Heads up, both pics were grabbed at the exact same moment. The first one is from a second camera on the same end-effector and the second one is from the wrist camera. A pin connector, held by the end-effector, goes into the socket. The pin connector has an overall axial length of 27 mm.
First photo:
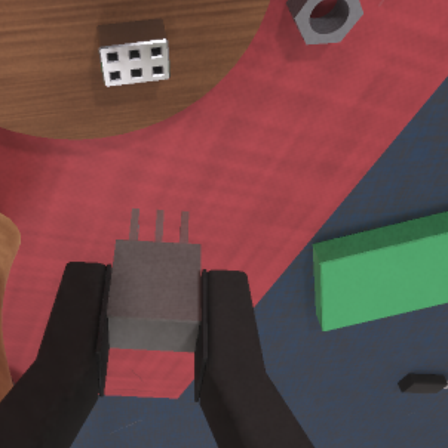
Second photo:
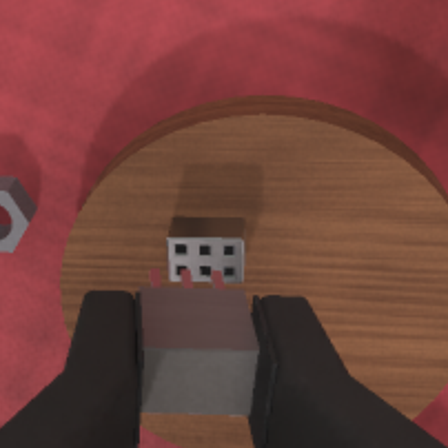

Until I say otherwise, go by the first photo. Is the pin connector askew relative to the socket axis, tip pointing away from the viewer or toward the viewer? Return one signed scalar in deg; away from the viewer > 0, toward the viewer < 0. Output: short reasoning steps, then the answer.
If it were straight, the pin connector would be seen about 49° from end-on
It's seen about 50° from end-on
Its tail end leans 50 - 49 = 1° away from the viewer, so its tip points toward the viewer
=> -1
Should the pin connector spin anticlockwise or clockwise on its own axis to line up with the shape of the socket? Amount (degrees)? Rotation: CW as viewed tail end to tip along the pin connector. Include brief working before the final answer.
Across its tip, its midline runs from [131, 218] to [187, 221]
Matched to the socket, that would run from [132, 220] to [187, 219]
So it's rolled about 6° clockwise
=> 6° anticlockwise
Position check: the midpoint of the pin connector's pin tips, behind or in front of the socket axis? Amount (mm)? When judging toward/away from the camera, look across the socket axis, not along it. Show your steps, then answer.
The first photo: tip at [159, 220], socket at [135, 64]
The second photo: tip at [184, 286], socket at [204, 261]
Let g be the gap along the axis, d the offset away from the first photo's camera, and s the offset to the right in the first photo
s ≈ -0.5 mm
In the first photo it looks 32.1 mm out along the axis: 0.55 g + 0.84 d = 32.1
In the second photo it looks 4.7 mm out along the axis: 0.49 g - 0.85 d + 0.18 s = 4.7
Solving: g = 35.6 mm, d = 14.9 mm
=> 14.9 mm behind
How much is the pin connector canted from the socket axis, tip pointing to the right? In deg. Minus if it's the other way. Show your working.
Tip at [159, 220]
20 mm back along its center line: [154, 301]
If it were straight, that would be at [173, 299]
The difference has a component of 18.5 px to the left
At about 5.39 px/mm, that's 18.5 / 5.39 = 3.4 mm
Its tail end leans asin(3.4 / 20) = 10° that way, so its tip points to the right
=> 10
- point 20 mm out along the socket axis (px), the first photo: [144, 117]
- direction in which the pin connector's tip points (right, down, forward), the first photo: [0.03, -0.74, 0.67]
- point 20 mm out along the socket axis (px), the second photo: [196, 312]
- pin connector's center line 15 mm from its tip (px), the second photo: [191, 335]
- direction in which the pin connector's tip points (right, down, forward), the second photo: [0.00, -0.46, 0.89]
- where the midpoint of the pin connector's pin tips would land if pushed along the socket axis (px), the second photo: [202, 196]
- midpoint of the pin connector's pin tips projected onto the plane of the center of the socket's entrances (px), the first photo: [142, 115]
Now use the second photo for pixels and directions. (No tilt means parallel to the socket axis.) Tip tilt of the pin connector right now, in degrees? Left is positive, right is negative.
+10°
